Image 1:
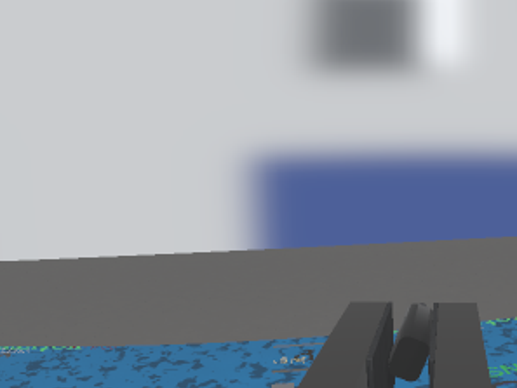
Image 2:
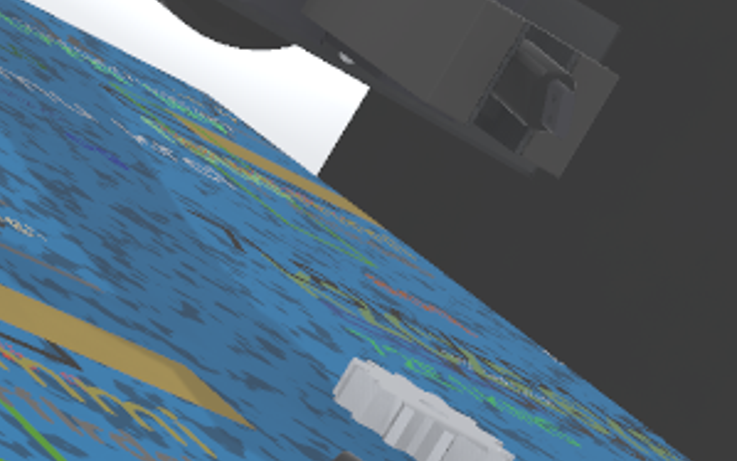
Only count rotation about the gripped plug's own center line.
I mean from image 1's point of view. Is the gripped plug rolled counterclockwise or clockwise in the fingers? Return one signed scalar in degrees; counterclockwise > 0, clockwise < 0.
-22
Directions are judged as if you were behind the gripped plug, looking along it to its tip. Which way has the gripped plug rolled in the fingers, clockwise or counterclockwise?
Clockwise
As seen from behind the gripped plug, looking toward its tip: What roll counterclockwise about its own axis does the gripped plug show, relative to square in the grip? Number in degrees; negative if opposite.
-22
